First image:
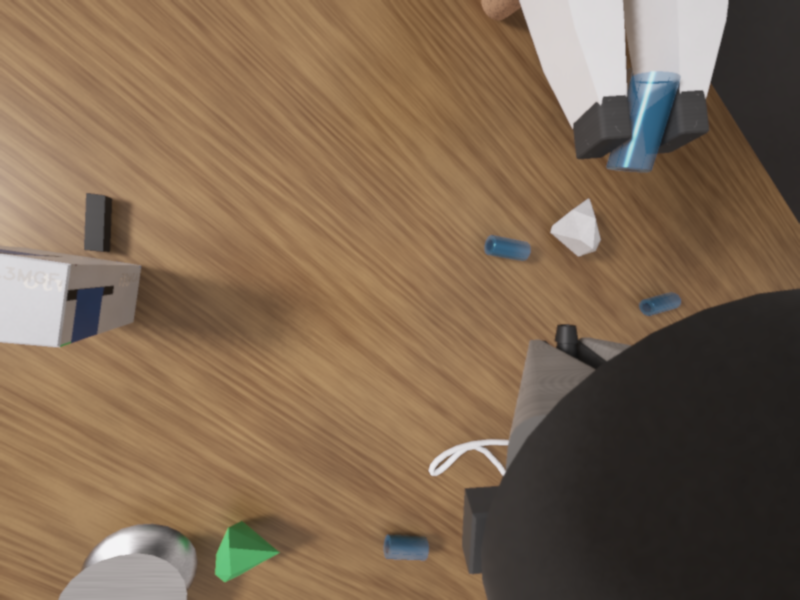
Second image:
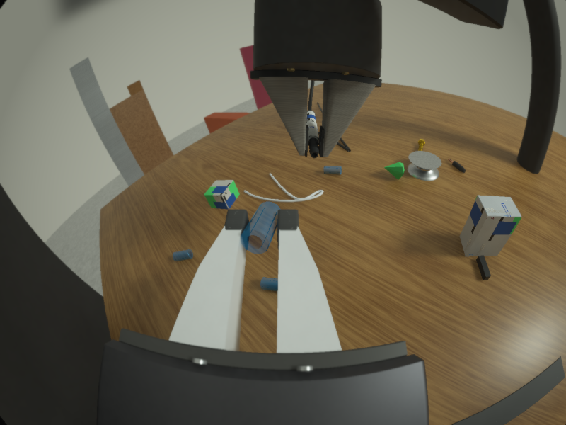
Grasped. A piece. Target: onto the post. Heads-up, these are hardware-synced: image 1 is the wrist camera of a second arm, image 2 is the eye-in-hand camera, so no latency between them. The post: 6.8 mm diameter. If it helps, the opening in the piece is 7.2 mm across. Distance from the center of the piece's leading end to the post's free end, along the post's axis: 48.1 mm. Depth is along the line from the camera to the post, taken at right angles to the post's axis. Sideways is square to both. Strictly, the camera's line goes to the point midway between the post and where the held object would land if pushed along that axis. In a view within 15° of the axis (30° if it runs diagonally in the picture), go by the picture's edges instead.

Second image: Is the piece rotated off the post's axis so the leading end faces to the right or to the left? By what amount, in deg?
7.7° right
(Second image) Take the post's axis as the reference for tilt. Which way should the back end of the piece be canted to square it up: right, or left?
It should be canted right.
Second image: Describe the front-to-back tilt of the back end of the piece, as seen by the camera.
Leaning toward the camera
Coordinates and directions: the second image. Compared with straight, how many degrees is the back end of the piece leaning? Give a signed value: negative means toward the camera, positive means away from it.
-13.9°
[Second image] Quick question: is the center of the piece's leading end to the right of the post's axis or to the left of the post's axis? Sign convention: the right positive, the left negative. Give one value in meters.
-0.024
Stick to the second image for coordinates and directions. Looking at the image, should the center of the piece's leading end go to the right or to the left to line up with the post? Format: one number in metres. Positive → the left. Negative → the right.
-0.024
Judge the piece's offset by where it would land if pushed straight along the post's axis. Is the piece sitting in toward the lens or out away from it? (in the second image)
out
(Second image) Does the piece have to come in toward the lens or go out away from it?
in
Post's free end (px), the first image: (566, 325)
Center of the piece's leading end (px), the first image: (627, 170)
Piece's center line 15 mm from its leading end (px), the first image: (643, 118)
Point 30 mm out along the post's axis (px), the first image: (567, 225)
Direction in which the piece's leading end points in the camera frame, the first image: [-0.12, 0.94, 0.31]
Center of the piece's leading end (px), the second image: (269, 212)
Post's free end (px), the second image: (314, 154)
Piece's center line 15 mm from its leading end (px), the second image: (261, 227)
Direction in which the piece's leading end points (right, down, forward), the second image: [0.19, -0.49, 0.85]
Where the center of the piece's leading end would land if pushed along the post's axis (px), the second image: (277, 164)
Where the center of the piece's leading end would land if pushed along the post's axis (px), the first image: (624, 318)
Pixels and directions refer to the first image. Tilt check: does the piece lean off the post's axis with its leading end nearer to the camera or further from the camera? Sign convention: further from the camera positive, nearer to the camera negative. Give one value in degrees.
7.8
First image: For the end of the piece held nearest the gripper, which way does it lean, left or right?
right
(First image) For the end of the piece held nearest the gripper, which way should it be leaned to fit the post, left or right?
left
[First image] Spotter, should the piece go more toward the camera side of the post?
Yes
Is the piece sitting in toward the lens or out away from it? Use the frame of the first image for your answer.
out
